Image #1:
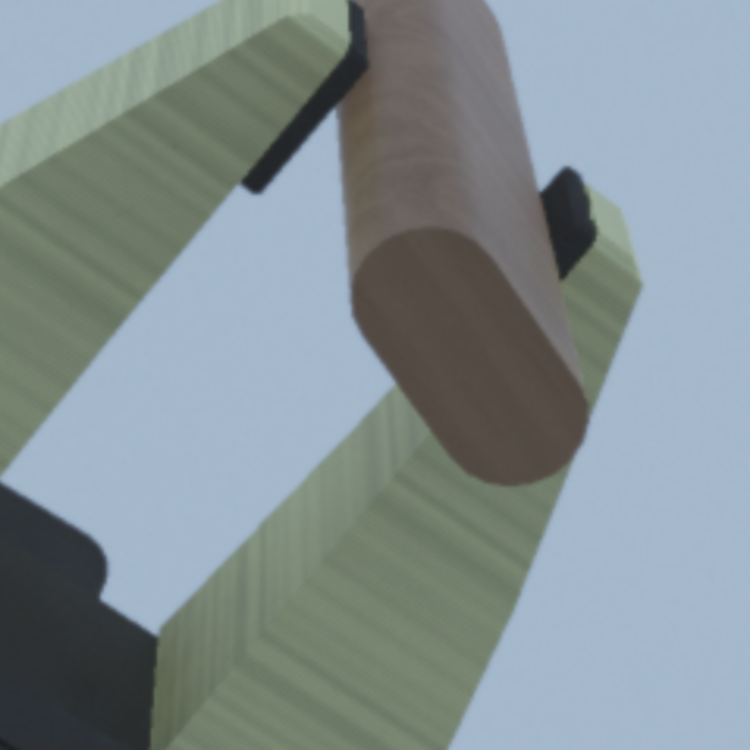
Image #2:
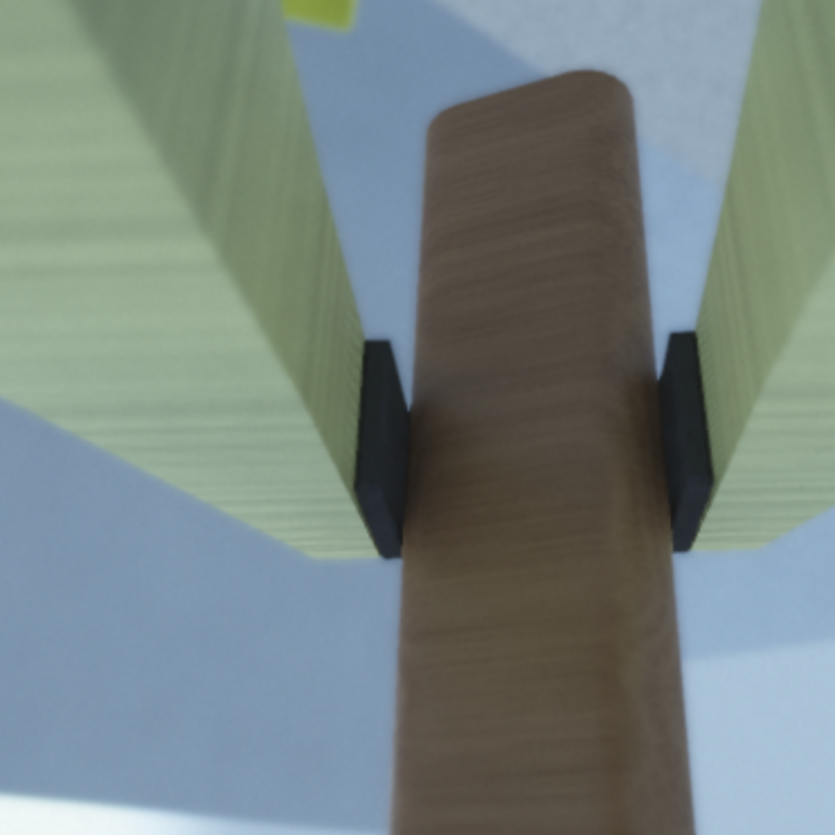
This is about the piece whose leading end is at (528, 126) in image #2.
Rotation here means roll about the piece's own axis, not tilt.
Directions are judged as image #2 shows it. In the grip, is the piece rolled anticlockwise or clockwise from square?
anticlockwise
